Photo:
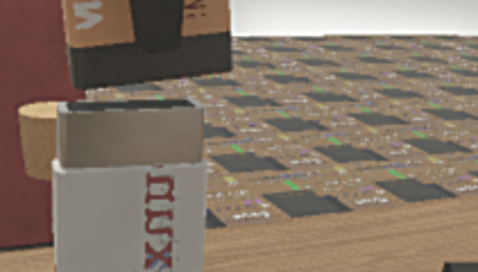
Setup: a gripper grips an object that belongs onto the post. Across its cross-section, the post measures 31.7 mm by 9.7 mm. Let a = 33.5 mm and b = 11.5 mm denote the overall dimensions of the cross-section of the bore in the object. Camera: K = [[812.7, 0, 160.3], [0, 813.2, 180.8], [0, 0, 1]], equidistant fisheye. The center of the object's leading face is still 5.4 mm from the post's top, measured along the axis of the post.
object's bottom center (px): (151, 75)
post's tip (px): (130, 104)
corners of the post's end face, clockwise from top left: (55, 102), (194, 97), (206, 107), (60, 112)
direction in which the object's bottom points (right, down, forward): [0.07, 0.94, 0.35]
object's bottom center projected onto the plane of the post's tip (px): (150, 99)
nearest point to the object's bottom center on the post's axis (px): (130, 80)
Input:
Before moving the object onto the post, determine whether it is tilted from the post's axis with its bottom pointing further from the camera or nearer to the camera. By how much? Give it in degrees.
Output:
1° further
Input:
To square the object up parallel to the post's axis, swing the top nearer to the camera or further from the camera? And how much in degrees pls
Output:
1° further
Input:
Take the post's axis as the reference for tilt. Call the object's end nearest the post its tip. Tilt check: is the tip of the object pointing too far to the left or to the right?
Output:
right
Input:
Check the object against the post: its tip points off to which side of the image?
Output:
Right
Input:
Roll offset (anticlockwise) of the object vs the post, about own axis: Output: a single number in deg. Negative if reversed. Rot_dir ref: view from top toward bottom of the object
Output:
0
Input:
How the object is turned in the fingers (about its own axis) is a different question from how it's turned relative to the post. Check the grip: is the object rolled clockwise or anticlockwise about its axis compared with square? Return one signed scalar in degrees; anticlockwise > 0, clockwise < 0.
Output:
-9
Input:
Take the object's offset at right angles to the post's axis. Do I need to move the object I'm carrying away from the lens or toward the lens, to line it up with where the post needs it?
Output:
I need to move it toward the lens.
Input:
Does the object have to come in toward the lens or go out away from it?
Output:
in
